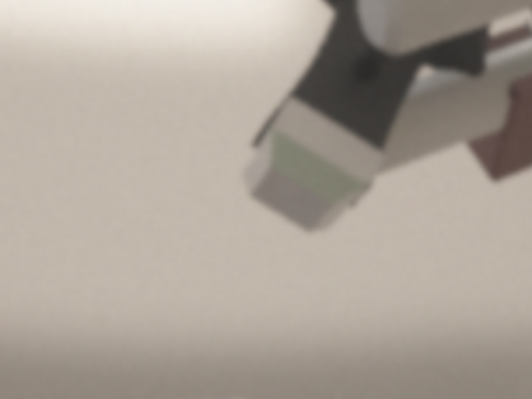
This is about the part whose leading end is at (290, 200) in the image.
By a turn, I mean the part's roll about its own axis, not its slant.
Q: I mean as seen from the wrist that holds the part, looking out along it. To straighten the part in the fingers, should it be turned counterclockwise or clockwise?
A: Clockwise

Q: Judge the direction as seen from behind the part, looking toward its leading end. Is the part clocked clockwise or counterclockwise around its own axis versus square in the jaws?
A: Counterclockwise
